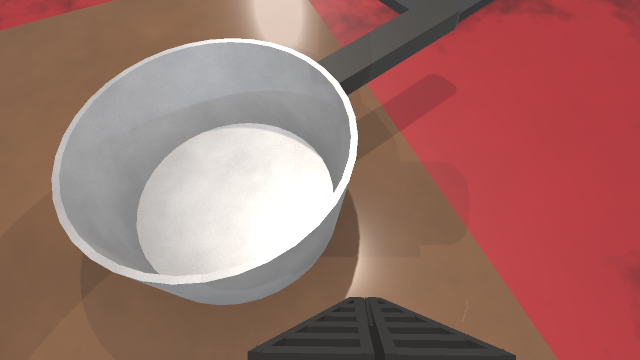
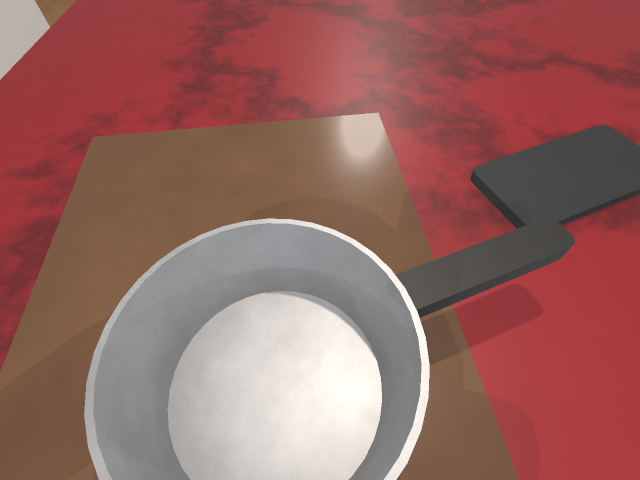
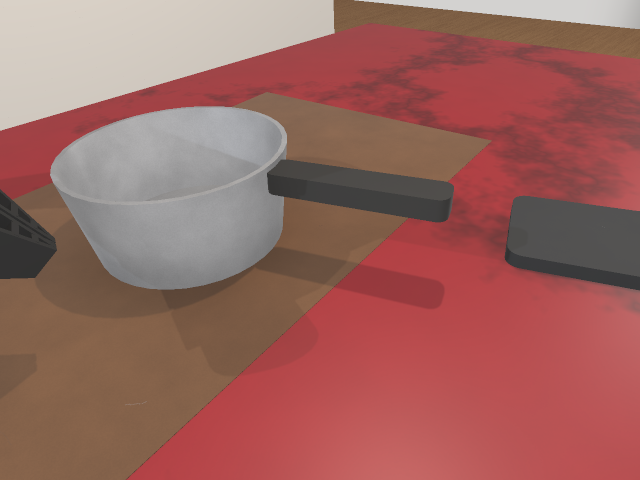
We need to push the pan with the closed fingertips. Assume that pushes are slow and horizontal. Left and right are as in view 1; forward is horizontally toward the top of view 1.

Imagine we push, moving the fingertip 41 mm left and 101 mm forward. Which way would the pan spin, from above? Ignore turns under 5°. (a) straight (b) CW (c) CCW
c

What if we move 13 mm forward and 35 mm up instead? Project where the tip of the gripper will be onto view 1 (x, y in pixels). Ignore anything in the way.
(368, 256)

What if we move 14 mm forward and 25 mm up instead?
(366, 264)

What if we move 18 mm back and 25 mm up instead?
(372, 358)

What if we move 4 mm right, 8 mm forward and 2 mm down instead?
(372, 299)
